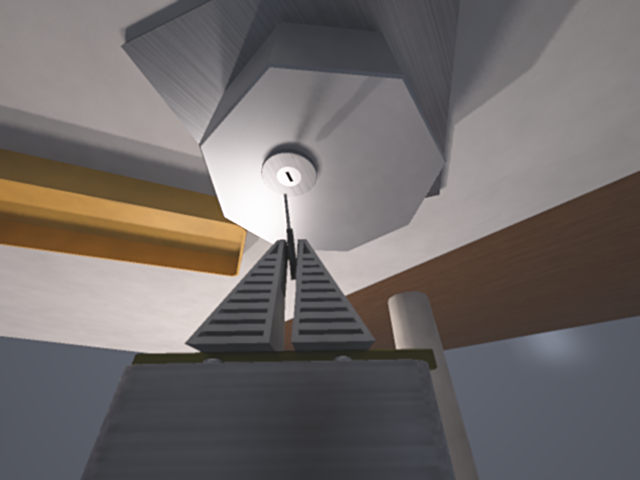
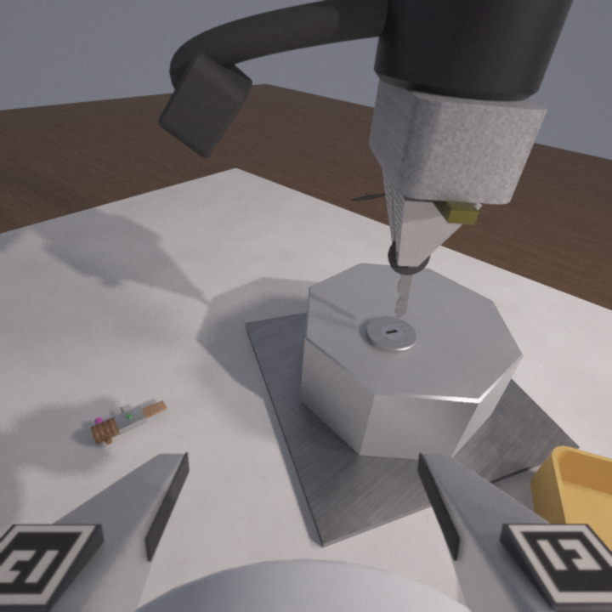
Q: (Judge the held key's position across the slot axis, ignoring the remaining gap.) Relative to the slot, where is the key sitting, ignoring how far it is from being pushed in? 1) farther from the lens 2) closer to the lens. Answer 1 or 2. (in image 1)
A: 1
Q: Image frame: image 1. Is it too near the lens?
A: No
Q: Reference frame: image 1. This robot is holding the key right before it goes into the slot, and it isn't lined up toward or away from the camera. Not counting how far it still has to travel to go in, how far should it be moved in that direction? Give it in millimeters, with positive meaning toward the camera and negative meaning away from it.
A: +1.5 mm
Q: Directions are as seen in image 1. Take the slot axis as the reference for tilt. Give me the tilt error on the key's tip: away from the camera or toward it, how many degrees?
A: Away from the camera, 3°
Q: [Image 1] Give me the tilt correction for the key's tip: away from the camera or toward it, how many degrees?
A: Toward the camera, 3°
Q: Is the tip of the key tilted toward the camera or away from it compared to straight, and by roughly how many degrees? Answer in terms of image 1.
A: Away from the camera, 3°
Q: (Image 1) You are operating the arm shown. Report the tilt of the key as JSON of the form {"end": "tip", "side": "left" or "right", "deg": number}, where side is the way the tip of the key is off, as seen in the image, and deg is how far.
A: {"end": "tip", "side": "left", "deg": 8}
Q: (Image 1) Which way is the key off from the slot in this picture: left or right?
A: left
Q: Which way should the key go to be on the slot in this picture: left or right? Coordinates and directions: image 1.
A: right
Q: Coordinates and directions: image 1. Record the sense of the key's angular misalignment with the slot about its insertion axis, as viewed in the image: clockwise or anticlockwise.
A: clockwise
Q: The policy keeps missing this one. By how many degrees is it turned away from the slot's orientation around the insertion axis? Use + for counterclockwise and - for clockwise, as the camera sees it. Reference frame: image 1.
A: -21°
